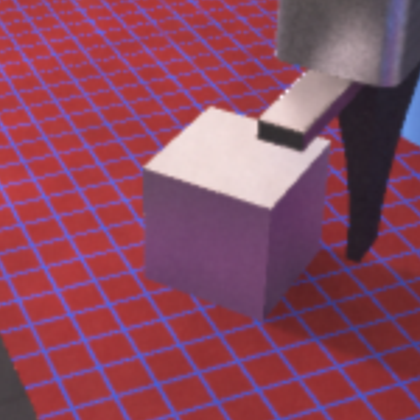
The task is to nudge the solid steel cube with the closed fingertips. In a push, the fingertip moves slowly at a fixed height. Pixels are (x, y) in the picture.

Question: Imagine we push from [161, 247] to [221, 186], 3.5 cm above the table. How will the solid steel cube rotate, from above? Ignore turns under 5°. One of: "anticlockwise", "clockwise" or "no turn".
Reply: no turn
